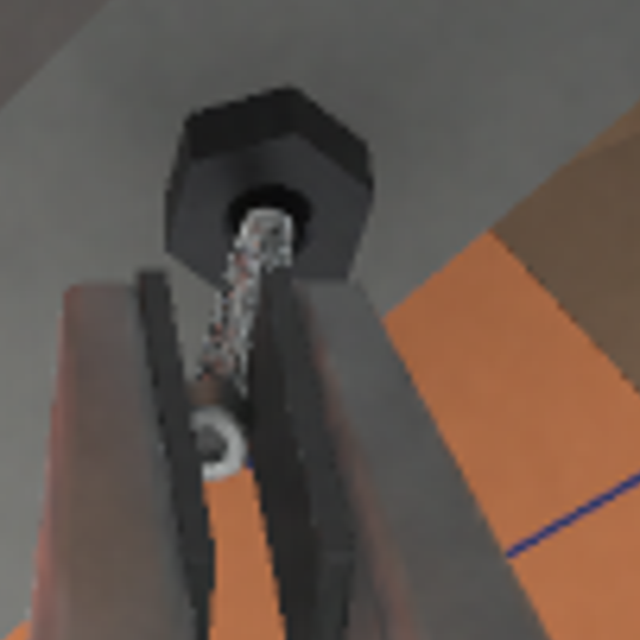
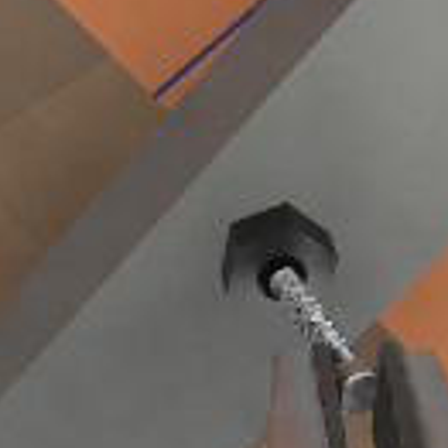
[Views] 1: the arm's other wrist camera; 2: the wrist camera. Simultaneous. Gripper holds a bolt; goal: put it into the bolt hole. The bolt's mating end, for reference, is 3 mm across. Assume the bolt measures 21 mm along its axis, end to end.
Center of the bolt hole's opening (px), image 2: (282,278)
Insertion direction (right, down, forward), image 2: [-0.08, -0.56, 0.82]
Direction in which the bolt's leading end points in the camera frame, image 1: [0.26, -0.56, 0.79]

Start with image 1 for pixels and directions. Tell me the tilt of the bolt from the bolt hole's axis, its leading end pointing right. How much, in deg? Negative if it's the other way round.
+11

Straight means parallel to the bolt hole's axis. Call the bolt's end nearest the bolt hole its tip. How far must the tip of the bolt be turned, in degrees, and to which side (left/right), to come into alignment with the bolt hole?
11 degrees, left
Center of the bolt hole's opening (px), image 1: (269,223)
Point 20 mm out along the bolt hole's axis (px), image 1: (289,447)
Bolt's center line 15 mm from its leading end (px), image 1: (223,381)
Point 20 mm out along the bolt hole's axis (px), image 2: (314,390)
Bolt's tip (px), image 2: (283,280)

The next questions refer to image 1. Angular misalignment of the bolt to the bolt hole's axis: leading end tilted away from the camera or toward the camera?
Away

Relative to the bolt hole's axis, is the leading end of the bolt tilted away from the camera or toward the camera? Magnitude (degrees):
Away, 3 degrees
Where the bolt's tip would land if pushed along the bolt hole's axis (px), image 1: (268,223)
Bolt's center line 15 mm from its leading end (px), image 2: (339,361)
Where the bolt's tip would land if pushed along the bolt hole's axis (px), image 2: (282,278)
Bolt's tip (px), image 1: (268,228)
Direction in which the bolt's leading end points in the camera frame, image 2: [-0.29, -0.55, 0.78]

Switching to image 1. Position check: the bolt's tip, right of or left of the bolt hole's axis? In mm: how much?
0 mm

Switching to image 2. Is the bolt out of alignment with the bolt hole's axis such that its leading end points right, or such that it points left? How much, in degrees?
Left, 11 degrees

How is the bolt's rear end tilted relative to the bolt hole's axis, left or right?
Right

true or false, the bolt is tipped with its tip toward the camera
true

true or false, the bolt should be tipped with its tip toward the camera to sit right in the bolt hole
false
